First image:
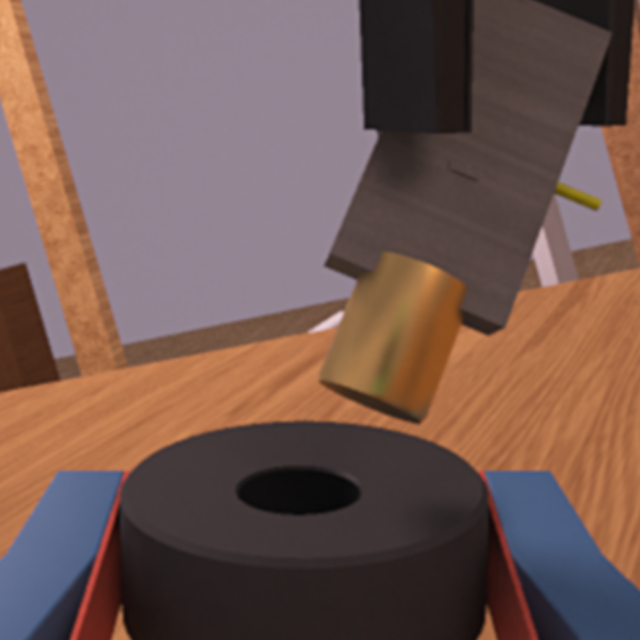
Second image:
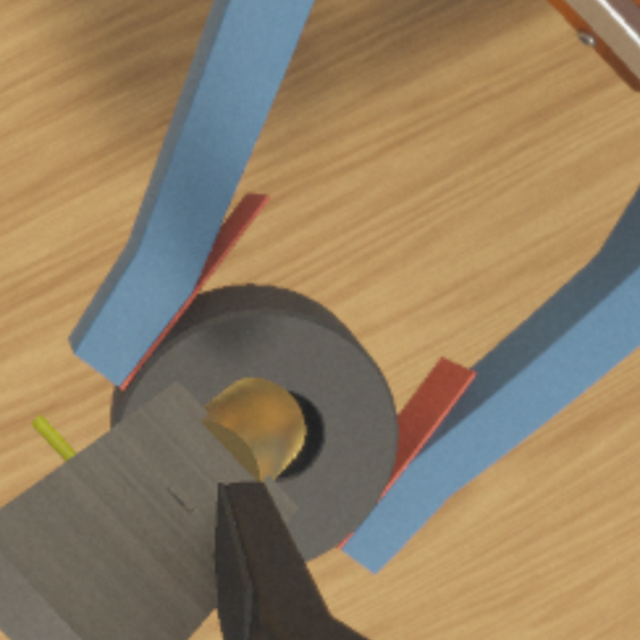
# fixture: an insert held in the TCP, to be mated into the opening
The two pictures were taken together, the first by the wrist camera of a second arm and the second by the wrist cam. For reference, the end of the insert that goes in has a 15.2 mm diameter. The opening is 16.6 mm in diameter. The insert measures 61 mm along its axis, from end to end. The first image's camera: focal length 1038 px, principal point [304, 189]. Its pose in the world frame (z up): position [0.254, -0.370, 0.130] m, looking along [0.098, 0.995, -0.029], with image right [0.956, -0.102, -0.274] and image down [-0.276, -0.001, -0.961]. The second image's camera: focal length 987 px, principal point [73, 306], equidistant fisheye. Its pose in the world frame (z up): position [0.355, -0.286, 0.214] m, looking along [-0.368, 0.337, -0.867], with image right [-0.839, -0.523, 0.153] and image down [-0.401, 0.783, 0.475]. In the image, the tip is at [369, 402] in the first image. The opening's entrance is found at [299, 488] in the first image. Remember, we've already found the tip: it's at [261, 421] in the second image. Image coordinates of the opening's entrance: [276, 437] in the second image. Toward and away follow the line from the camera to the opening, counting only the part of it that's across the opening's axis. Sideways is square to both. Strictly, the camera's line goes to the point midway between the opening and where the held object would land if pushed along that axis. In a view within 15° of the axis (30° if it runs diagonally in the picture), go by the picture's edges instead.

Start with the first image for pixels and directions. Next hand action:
Tilt the insert's rear end 22 degrees left and 24 degrees towards the camera, pivoting on its tip. Shift the insert 9 mm left and 3 mm away from the camera. Then guide it straight in.
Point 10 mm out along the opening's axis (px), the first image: [299, 417]
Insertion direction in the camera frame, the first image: [0.00, 0.99, 0.10]
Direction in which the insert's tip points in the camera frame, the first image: [-0.38, 0.88, -0.27]
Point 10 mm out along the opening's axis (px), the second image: [286, 461]
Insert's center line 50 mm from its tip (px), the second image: [90, 581]
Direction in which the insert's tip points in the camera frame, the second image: [0.54, -0.28, 0.79]
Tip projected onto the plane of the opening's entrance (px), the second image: [249, 392]
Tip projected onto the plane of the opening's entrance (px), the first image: [369, 498]
